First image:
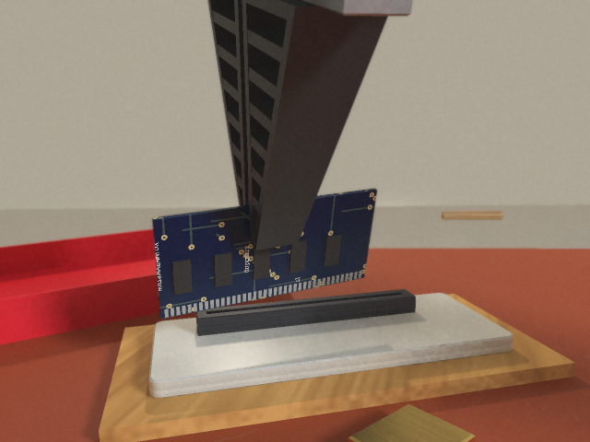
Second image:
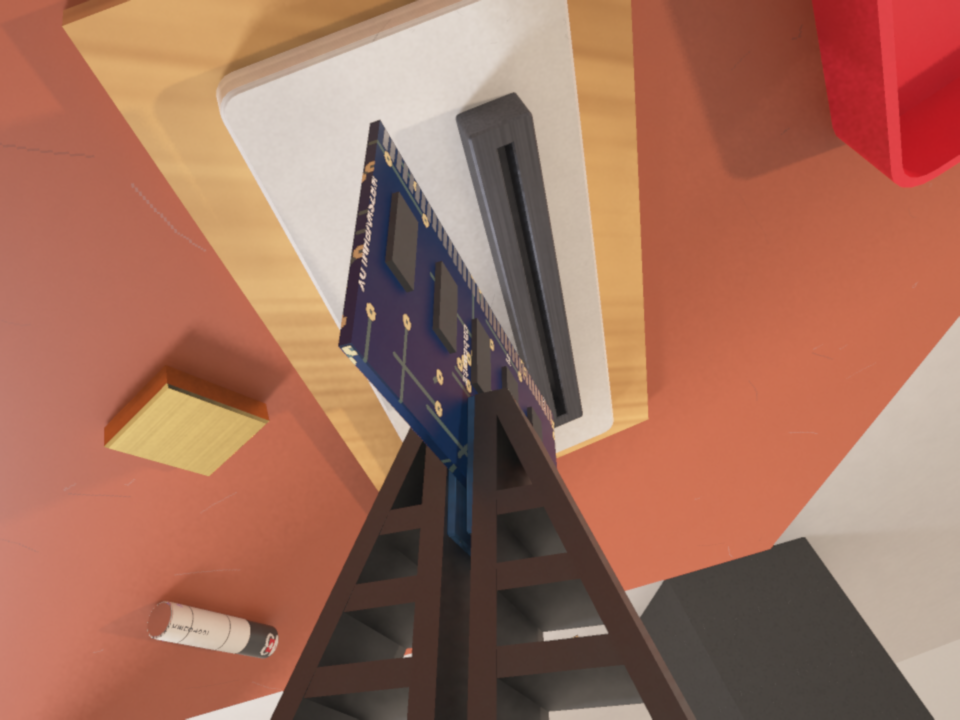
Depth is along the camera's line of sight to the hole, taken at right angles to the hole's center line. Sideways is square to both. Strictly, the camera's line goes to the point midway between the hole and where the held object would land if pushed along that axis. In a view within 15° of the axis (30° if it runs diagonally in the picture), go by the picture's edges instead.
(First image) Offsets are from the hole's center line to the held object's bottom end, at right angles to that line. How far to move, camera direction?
15 mm away from the camera.
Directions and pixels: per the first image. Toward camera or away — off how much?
15 mm toward the camera.
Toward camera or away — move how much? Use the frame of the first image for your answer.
15 mm away from the camera.
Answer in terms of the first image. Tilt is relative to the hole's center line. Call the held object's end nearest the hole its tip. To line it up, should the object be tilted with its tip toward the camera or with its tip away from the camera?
Tilt it 19° with its tip toward the camera.
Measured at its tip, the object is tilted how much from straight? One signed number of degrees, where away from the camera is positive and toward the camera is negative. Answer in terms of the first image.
+19°
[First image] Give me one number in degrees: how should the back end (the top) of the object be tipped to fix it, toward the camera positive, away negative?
-19°
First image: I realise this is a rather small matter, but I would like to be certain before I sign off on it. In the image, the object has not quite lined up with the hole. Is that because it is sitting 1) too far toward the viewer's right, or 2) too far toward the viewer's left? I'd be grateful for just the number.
2
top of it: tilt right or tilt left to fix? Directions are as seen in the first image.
left
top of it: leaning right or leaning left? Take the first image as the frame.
right
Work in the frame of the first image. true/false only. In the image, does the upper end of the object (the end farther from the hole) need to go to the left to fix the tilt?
true
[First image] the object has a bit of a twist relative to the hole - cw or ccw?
ccw
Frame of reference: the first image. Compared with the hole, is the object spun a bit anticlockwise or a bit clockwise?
anticlockwise
